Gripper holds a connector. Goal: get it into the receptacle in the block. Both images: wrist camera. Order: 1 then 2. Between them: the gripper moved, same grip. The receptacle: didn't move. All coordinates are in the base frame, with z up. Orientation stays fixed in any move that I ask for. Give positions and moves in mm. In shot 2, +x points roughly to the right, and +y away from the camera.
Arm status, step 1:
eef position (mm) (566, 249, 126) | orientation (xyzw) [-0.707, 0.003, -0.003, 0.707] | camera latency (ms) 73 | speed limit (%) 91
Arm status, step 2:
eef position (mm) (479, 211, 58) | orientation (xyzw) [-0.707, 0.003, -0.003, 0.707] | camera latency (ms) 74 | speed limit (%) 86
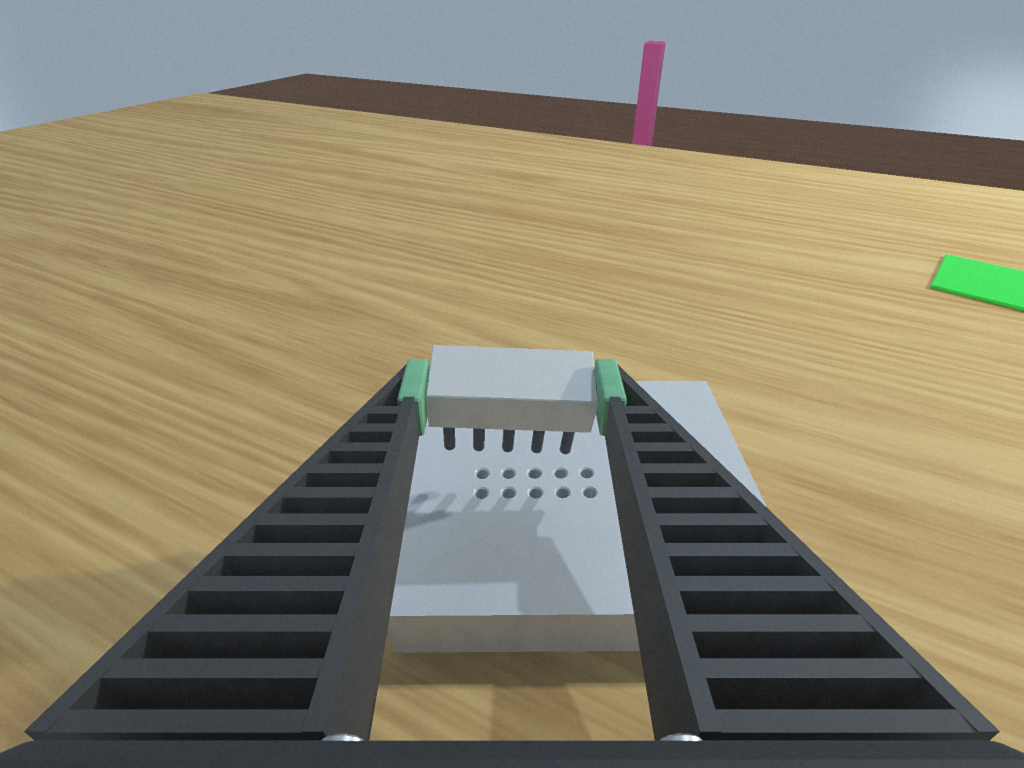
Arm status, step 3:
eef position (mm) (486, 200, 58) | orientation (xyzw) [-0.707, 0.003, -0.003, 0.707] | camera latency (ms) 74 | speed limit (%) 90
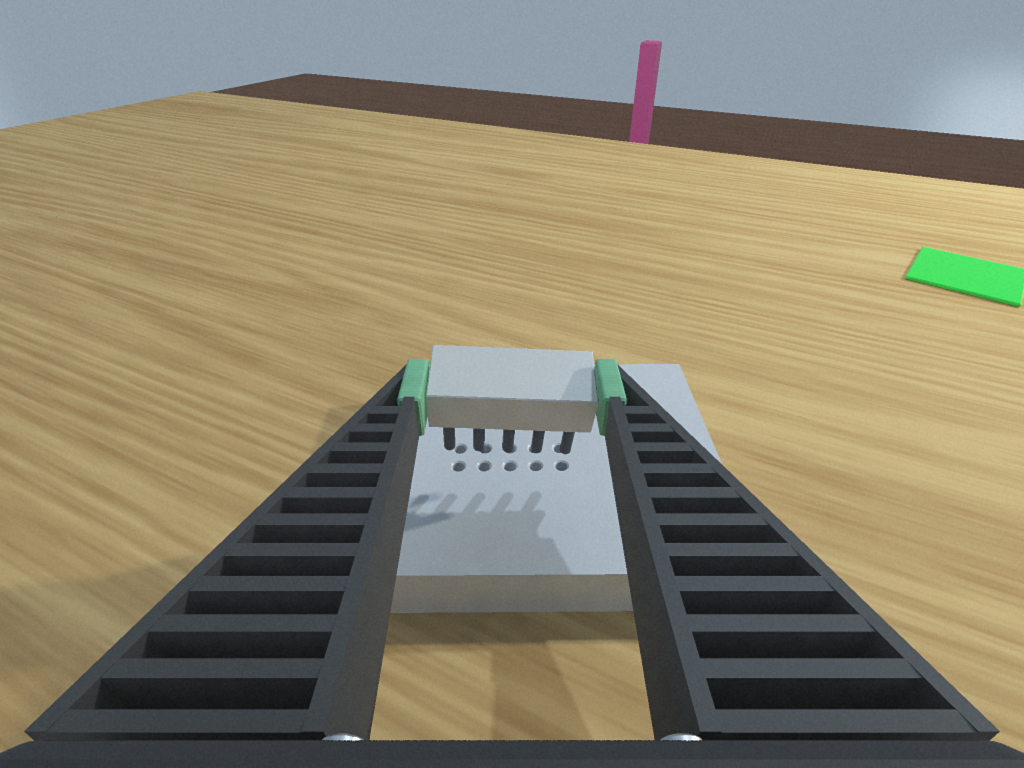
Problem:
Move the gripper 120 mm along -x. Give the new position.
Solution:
(366, 200, 58)
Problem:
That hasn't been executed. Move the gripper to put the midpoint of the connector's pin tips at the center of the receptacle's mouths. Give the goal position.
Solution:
(487, 211, 39)
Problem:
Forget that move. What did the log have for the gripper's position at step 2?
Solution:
(479, 211, 58)
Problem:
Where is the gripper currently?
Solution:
(486, 200, 58)
